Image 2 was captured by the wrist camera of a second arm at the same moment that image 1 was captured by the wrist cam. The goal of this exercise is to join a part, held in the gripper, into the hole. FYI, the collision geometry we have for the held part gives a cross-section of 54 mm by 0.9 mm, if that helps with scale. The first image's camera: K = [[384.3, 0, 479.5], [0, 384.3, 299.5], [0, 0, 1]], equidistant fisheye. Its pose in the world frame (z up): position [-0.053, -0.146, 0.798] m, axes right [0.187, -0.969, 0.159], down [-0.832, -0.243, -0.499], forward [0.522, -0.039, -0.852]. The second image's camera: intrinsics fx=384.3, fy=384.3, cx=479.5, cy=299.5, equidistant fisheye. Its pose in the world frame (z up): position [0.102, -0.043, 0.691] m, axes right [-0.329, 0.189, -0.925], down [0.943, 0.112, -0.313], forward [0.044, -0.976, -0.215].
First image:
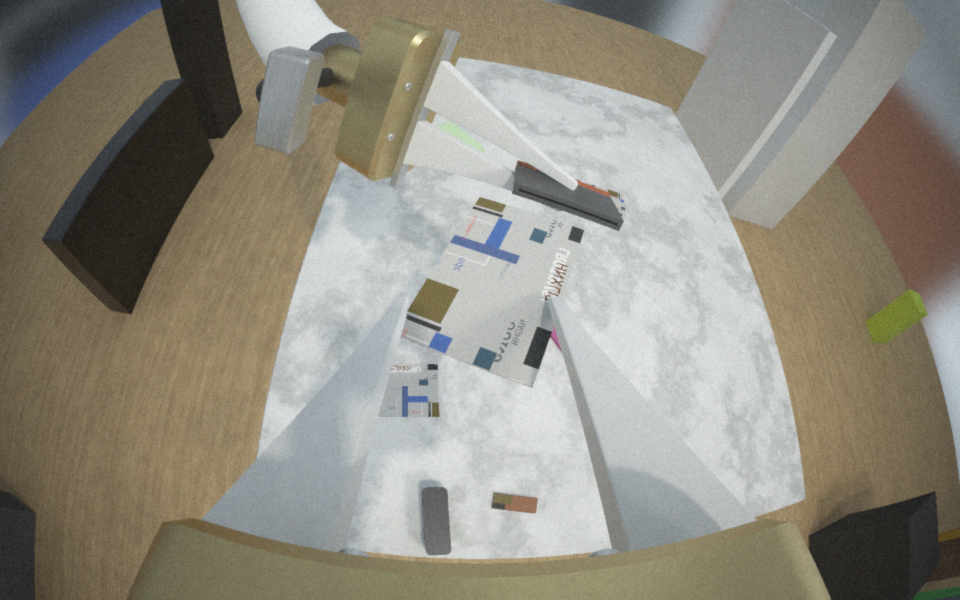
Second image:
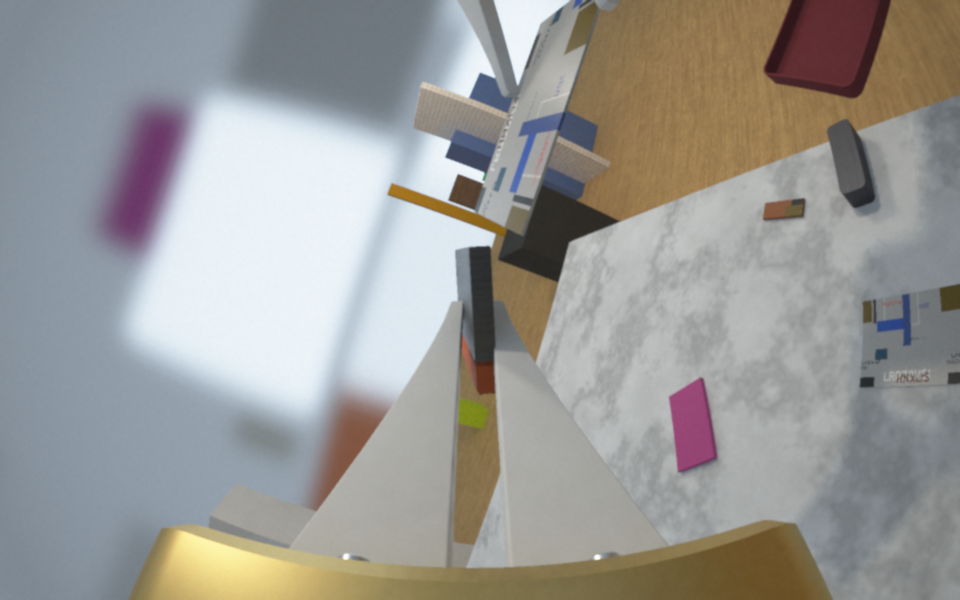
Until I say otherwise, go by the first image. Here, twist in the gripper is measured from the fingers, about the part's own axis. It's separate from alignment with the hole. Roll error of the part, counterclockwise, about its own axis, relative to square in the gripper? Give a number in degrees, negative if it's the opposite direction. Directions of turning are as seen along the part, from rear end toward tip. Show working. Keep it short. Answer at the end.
Across its tip, its midline runs from (482, 197) to (581, 229)
Square in the fingers, that would run from (482, 200) to (582, 227)
So it's rolled about 3° clockwise
Final answer: -3

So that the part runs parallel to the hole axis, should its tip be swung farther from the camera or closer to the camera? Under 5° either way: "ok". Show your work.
Tip at (531, 212)
50 mm back along its center line: (495, 286)
If it were straight, that would be at (531, 263)
The difference has a component of 24.2 px farther from the camera
At about 2.22 px/mm, that's 24.2 / 2.22 = 10.9 mm
Its rear end leans asin(10.9 / 50) = 13° that way, so its tip points closer to the camera
Final answer: Farther

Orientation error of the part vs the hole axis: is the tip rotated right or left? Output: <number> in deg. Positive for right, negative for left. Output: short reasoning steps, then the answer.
Tip at (531, 212)
50 mm back along its center line: (495, 286)
If it were straight, that would be at (531, 263)
The difference has a component of 41.3 px left
At about 2.56 px/mm, that's 41.3 / 2.56 = 16.1 mm
Its rear end leans asin(16.1 / 50) = 19° that way, so its tip points right
Final answer: 19

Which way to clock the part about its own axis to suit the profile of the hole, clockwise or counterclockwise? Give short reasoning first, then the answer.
Across its tip, its midline runs from (482, 197) to (581, 229)
Matched to the hole, that would run from (483, 192) to (579, 234)
So it's rolled about 8° counterclockwise
Final answer: Clockwise
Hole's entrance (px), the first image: (569, 207)
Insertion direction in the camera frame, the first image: [0.11, -0.57, 0.81]
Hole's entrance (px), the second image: (469, 247)
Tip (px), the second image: (493, 221)
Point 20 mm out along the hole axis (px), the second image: (466, 195)
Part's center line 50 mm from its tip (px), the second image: (541, 83)
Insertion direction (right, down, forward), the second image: [0.05, 0.99, 0.12]
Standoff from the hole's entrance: 8.0 mm
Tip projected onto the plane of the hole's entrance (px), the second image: (495, 245)
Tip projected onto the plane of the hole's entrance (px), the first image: (531, 206)

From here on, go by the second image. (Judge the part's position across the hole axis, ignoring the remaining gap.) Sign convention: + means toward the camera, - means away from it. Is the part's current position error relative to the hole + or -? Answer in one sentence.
The error is +.

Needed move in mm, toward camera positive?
-17.4 mm

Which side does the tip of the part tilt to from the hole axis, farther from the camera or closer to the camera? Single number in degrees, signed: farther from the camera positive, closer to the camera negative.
8

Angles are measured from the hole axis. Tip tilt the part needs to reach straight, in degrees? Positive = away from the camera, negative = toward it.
-8°
